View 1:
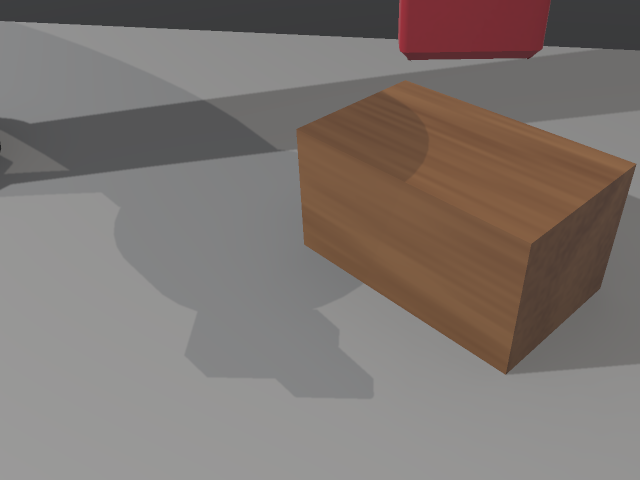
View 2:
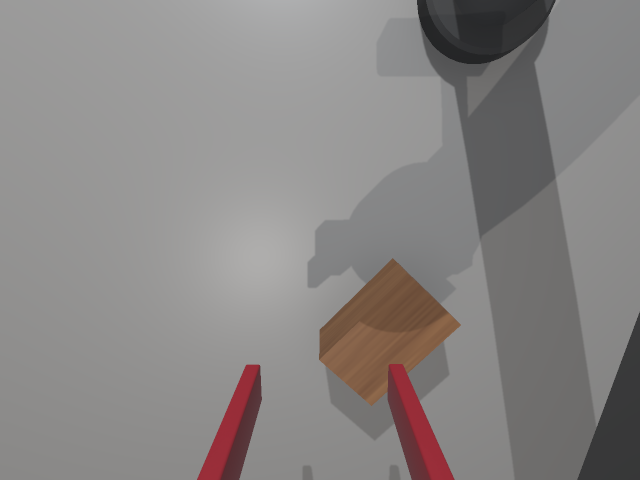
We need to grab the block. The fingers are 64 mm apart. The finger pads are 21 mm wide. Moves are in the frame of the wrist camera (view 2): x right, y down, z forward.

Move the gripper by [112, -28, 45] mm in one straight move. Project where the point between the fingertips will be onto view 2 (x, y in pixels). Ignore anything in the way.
[494, 306]

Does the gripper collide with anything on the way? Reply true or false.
false

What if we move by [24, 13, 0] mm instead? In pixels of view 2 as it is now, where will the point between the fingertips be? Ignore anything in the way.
[371, 406]

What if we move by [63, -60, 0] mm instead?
[447, 262]
